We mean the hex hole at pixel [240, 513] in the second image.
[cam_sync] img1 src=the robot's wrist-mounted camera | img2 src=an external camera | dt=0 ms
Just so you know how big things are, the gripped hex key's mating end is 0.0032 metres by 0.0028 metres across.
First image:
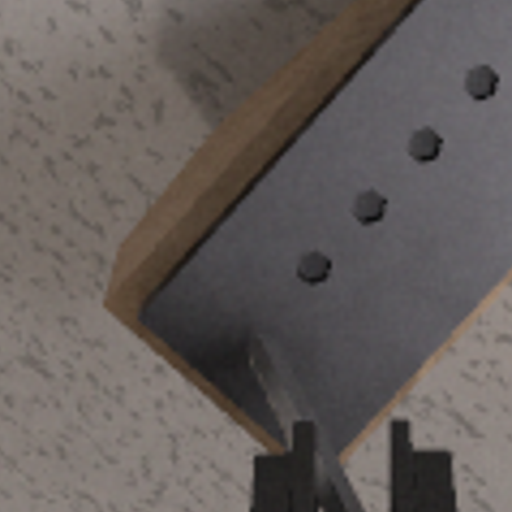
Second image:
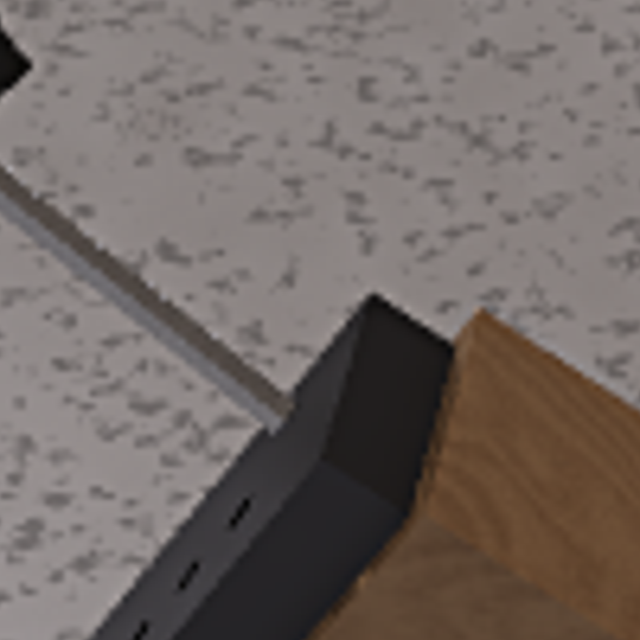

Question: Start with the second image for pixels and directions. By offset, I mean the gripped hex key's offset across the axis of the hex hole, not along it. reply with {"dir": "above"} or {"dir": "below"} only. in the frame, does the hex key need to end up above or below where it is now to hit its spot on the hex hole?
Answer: {"dir": "below"}
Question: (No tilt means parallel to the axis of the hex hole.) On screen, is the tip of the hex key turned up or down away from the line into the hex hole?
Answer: down
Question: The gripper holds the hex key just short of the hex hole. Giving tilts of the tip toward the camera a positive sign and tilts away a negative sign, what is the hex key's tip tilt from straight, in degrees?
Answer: +9°
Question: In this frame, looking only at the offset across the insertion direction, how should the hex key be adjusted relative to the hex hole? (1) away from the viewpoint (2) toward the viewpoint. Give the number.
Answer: 1
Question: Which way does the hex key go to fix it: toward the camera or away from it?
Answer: Away from the camera, 3.9 mm.
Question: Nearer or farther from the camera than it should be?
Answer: nearer
